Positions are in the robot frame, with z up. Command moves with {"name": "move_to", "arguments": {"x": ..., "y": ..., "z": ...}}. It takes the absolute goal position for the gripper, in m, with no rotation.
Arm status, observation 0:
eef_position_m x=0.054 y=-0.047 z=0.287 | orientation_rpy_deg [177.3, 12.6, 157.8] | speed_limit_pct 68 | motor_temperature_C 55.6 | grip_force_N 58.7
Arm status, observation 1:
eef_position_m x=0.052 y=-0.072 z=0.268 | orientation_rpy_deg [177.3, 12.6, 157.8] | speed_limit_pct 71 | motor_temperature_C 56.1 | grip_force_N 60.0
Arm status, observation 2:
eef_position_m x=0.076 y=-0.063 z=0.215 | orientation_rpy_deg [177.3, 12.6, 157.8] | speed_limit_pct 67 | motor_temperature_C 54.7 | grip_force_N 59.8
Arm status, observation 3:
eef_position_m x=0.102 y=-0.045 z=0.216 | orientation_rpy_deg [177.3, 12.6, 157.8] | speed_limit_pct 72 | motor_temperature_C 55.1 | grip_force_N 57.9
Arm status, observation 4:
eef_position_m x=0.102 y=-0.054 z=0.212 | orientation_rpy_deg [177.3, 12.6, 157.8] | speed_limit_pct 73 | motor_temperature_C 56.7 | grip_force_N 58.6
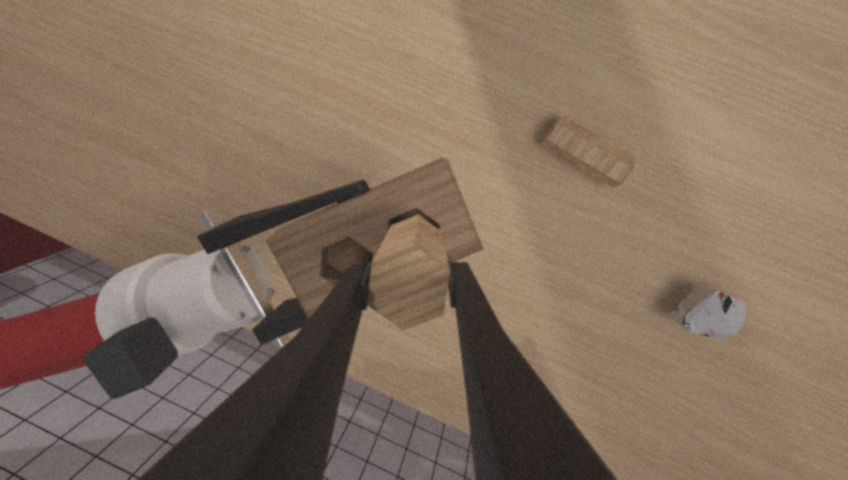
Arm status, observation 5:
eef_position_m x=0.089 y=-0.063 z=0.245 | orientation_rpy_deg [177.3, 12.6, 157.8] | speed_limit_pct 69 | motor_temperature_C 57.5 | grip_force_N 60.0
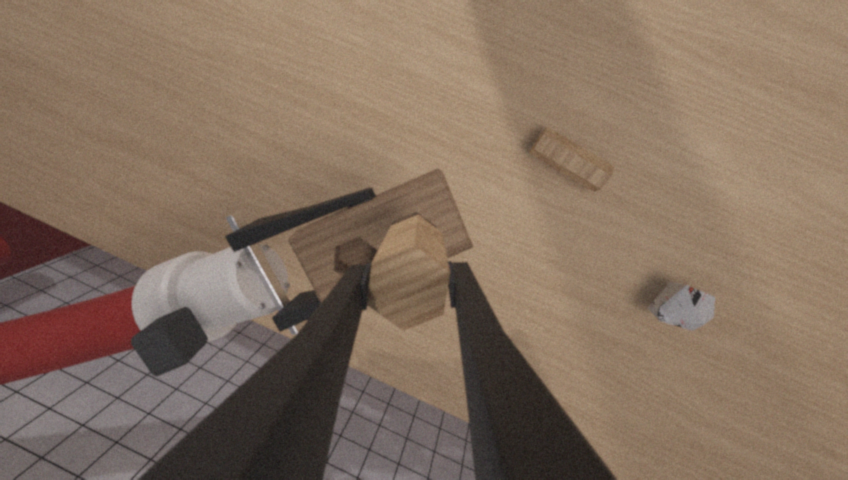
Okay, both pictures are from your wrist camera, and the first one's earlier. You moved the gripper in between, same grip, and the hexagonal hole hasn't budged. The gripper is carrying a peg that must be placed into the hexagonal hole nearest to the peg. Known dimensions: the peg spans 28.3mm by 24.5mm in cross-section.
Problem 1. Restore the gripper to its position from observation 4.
{"name": "move_to", "arguments": {"x": 0.102, "y": -0.054, "z": 0.212}}

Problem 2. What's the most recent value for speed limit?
69%
